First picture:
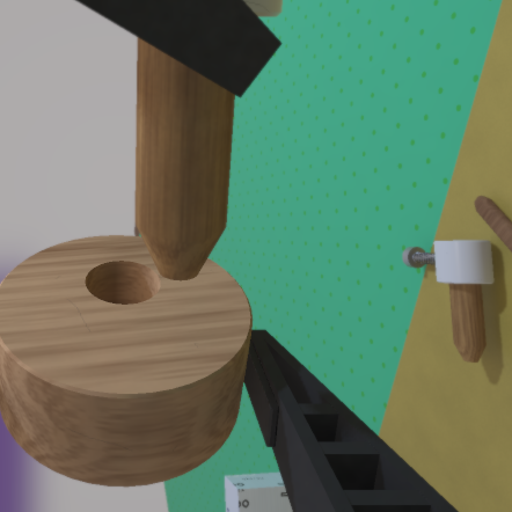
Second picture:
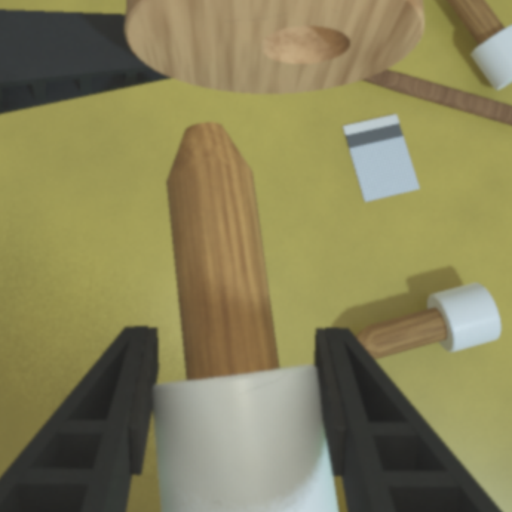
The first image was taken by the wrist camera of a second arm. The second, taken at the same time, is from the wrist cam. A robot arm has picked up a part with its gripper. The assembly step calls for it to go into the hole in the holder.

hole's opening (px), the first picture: (122, 281)
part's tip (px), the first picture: (178, 271)
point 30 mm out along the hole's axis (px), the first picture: (128, 117)
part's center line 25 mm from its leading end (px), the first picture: (185, 99)
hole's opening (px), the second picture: (305, 46)
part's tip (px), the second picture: (203, 128)
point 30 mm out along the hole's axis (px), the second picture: (310, 247)
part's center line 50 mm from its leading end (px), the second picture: (247, 490)
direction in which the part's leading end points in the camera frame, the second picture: [-0.12, -0.95, 0.28]
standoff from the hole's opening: 11.4 mm
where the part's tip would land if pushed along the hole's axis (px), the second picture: (205, 58)
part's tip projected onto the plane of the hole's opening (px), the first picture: (172, 334)

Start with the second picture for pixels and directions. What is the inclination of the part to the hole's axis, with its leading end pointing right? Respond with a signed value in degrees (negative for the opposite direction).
-7

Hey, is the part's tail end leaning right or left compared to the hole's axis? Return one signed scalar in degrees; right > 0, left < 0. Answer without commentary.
7

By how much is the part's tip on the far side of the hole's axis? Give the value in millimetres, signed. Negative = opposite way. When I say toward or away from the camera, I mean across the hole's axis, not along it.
4.3

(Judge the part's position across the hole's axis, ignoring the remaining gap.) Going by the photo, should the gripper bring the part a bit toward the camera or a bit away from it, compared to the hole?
A bit toward the camera, 4.3 mm.

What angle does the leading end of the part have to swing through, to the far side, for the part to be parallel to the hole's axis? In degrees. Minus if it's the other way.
0
